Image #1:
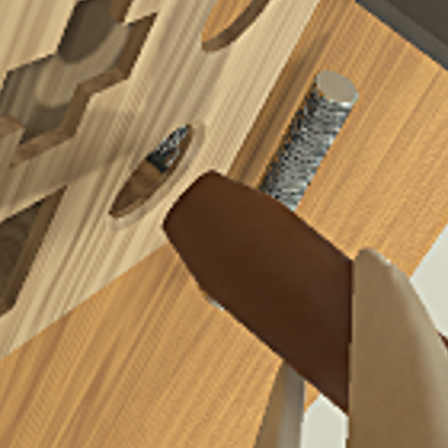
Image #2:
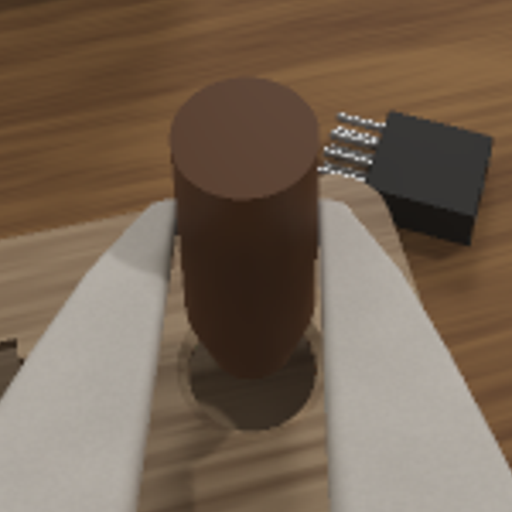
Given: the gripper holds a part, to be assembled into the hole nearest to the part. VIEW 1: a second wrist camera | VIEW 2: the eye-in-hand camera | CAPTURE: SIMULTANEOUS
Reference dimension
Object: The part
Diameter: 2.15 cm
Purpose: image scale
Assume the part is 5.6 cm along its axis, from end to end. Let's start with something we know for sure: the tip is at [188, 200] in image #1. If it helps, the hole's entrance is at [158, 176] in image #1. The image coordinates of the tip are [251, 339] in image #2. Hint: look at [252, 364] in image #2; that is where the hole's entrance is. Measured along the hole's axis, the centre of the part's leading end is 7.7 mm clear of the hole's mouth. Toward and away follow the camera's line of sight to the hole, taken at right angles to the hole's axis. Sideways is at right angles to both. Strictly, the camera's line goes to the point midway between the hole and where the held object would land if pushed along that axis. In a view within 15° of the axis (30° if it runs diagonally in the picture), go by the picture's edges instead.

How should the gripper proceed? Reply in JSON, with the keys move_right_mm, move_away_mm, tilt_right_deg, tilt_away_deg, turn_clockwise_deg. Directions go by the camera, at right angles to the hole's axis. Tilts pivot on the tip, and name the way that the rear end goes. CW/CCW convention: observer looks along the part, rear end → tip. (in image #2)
{"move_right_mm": 0.0, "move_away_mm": -0.4, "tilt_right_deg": 0, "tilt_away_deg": 0, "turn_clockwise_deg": 0}
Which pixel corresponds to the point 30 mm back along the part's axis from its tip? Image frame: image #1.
[310, 303]
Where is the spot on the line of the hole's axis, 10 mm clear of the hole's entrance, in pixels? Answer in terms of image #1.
[196, 208]
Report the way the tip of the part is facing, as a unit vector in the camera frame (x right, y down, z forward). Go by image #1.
[-0.78, -0.58, 0.24]
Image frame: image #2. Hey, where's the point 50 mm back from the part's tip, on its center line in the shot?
[245, 160]
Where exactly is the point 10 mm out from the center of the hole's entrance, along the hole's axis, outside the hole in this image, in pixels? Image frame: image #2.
[251, 334]
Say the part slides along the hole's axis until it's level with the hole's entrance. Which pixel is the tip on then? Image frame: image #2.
[252, 361]
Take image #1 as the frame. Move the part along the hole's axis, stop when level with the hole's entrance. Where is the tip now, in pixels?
[159, 175]
